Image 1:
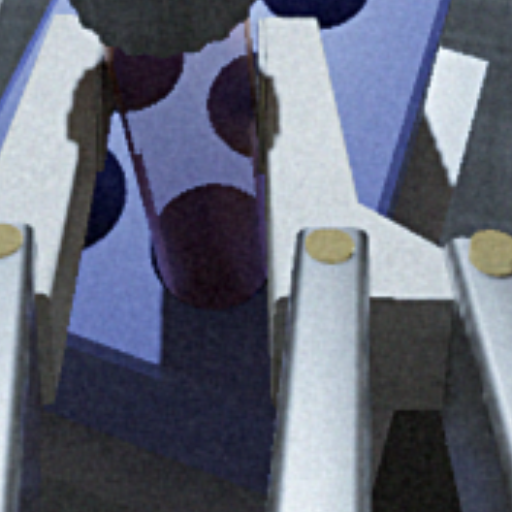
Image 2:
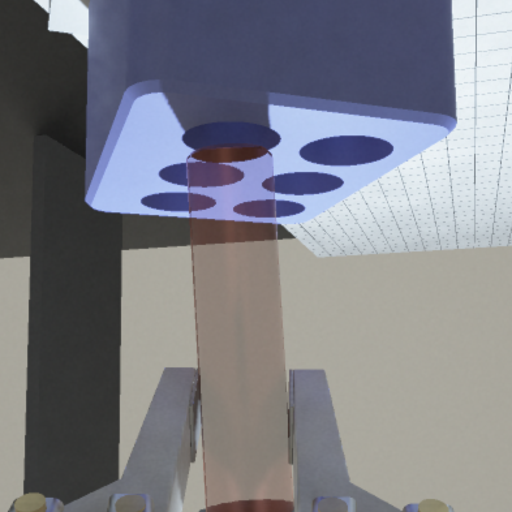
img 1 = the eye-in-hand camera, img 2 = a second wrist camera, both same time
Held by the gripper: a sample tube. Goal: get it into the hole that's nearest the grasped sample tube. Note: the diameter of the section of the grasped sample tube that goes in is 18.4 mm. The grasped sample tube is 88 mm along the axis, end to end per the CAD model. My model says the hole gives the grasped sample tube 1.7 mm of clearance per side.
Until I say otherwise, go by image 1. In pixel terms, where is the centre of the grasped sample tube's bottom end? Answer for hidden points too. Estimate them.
[215, 257]

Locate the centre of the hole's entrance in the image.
[214, 245]

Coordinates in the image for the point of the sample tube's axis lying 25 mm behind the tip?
[202, 183]

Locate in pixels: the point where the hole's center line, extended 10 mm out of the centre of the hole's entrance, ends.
[212, 222]

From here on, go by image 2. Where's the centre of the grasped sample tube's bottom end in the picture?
[229, 153]

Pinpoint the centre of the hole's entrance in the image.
[231, 139]

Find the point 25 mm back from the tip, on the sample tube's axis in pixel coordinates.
[236, 270]

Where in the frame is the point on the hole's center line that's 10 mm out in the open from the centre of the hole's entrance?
[231, 184]

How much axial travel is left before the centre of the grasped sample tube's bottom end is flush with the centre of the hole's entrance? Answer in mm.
4 mm

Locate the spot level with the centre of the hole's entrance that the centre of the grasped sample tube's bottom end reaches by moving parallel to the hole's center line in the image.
[229, 133]

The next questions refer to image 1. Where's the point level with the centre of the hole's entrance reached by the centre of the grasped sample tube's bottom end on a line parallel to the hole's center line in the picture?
[216, 266]

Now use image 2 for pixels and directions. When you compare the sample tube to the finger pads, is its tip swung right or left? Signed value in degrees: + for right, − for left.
-4

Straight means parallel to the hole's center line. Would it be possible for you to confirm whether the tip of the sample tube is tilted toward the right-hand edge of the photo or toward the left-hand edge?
It is tilted toward the left-hand edge.

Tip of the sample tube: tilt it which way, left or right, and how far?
3° to the right

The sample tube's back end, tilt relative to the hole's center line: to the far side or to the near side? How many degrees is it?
4° to the far side

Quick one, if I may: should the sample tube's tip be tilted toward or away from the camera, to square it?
Away

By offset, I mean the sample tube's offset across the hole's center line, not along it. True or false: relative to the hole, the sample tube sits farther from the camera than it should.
False

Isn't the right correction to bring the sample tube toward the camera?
No
